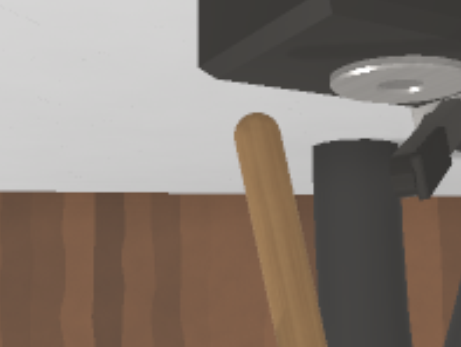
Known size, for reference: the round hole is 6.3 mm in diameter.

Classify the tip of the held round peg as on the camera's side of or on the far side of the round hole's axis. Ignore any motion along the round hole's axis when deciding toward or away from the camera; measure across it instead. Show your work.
Leading end at [252, 113], round hole at [401, 86]
Gap along the axis ≈ 5.8 mm
Pushed straight in, it lands at [252, 67]
Its miss has a component of 22.7 px towards the camera
Scale that way ≈ 2.12 px/mm
Offset = 22.7 / 2.12 = 10.7 mm
=> camera's side

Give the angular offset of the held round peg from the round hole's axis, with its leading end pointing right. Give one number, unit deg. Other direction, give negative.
-11
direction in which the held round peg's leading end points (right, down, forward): [-0.22, -0.97, 0.10]
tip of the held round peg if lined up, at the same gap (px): [402, 128]
